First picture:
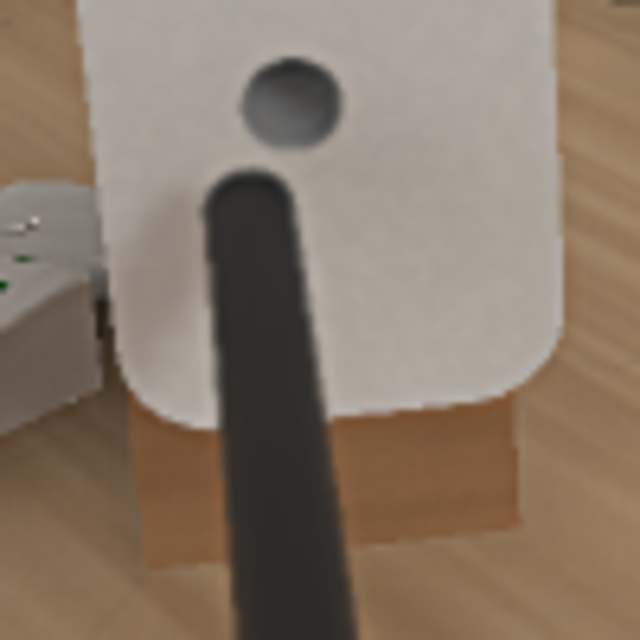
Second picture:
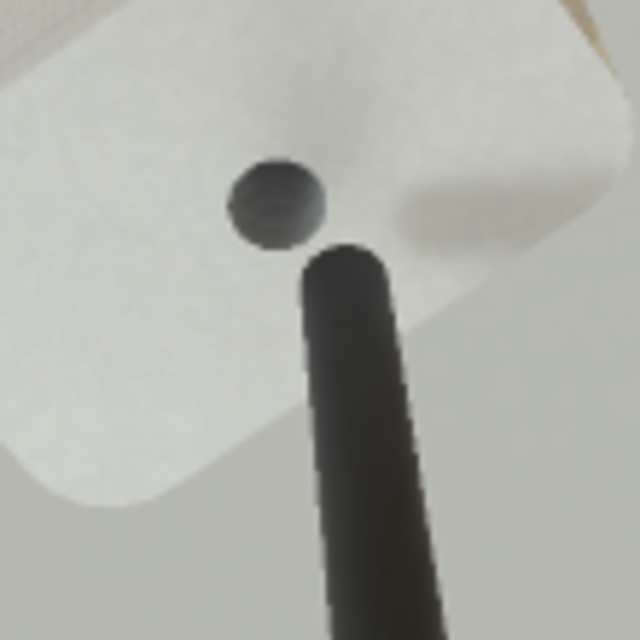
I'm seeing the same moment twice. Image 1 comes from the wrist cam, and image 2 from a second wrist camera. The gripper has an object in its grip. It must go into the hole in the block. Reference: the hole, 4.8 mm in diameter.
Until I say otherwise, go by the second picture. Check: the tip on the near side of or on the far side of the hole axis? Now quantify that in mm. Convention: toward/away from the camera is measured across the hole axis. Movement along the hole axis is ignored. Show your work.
The second picture: tip at (344, 285), hole at (277, 205)
The first picture: tip at (249, 210), hole at (292, 105)
Let g be the gap along the axis, d the offset away from the second picture's camera, and s the offset to the right in the second picture
s ≈ 2.7 mm
In the second picture it looks 3.9 mm out along the axis: 0.4 g + 0.92 d - 0.02 s = 3.9
In the first picture it looks 4.3 mm out along the axis: 0.41 g - 0.52 d + 0.75 s = 4.3
Solving: g = 7.1 mm, d = 1.2 mm
Answer: Far side, 1.2 mm
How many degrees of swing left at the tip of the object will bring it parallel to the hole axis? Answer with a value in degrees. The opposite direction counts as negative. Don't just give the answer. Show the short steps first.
Tip at (344, 285)
20 mm back along its center line: (371, 504)
If it were straight, that would be at (371, 504)
The difference has a component of 0.0 px left
At about 25.81 px/mm, that's 0.0 / 25.81 = 0.0 mm
Its back end leans asin(0.0 / 20) = 0° that way
Answer: 0
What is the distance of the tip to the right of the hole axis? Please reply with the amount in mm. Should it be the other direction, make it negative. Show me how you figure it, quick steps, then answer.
Tip at (344, 285), hole at (277, 205)
Gap along the axis ≈ 7.1 mm
Pushed straight in, it lands at (336, 223)
Its miss has a component of 56.9 px right
Scale that way ≈ 20.84 px/mm
Offset = 56.9 / 20.84 = 2.7 mm
Answer: 2.7
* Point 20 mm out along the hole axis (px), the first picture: (324, 307)
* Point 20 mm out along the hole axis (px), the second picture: (292, 399)
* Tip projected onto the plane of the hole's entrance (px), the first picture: (242, 144)
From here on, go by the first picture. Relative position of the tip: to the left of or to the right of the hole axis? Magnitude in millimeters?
Left, 2.5 mm
